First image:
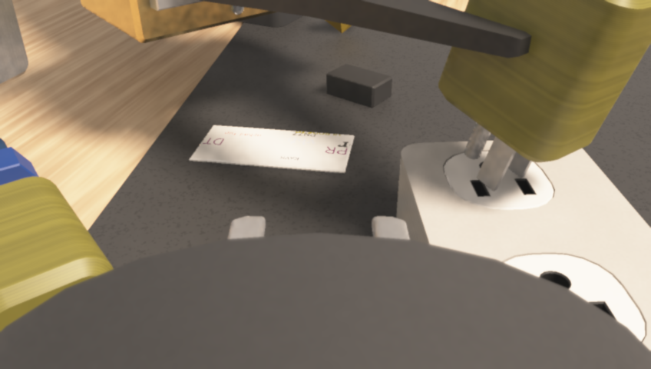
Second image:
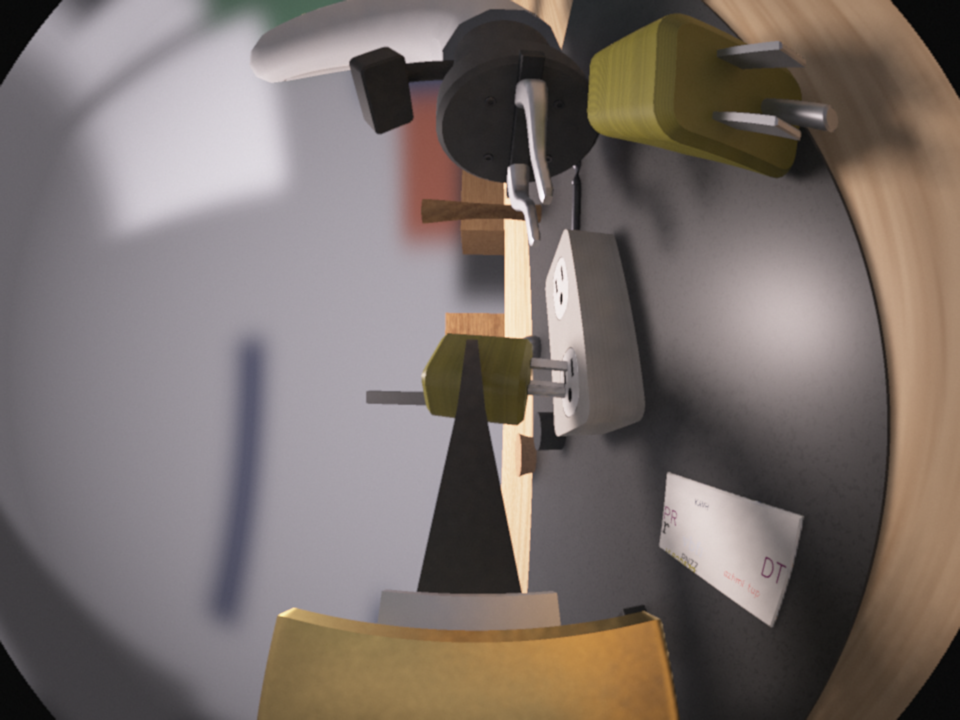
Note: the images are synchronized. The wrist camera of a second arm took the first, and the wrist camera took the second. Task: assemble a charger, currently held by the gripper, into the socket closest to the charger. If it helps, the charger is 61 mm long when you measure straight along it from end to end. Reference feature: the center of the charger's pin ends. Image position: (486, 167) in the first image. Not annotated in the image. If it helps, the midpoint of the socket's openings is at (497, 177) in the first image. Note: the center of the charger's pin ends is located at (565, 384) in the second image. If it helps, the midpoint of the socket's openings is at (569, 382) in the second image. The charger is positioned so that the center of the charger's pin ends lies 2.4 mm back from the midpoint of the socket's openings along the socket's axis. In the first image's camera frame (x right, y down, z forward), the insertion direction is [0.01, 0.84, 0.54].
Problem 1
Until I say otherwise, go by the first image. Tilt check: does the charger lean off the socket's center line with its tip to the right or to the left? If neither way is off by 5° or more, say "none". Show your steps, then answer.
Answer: Tip at (486, 167)
30 mm back along its center line: (529, 75)
If it were straight, that would be at (502, 66)
The difference has a component of 28.1 px to the right
At about 4.1 px/mm, that's 28.1 / 4.1 = 6.9 mm
Its tail end leans asin(6.9 / 30) = 13° that way, so its tip points to the left
=> left

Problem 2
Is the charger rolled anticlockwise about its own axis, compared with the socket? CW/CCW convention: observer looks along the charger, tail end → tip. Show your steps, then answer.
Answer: Across its tip, its midline runs from (465, 150) to (508, 184)
Matched to the socket, that would run from (479, 149) to (493, 186)
So it's rolled about 36° anticlockwise
=> yes

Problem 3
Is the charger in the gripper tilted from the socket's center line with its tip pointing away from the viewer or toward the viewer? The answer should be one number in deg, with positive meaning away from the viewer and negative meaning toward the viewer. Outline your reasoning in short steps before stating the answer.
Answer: If it were straight, the charger would be seen about 60° from end-on
It's seen about 57° from end-on
Its tail end leans 60 - 57 = 3° toward the viewer, so its tip points away from the viewer
=> 3

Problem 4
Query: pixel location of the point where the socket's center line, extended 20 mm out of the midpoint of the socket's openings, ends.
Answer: (508, 113)

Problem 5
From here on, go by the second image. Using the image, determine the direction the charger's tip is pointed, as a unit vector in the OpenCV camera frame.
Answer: [0.97, 0.09, -0.21]

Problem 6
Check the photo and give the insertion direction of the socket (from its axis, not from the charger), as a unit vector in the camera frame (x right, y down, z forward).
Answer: [1.00, 0.01, 0.01]

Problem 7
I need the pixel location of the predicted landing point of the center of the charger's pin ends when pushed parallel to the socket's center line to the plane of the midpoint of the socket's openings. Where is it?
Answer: (571, 384)

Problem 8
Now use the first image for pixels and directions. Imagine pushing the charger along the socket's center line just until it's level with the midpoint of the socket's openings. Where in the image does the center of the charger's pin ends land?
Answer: (485, 174)
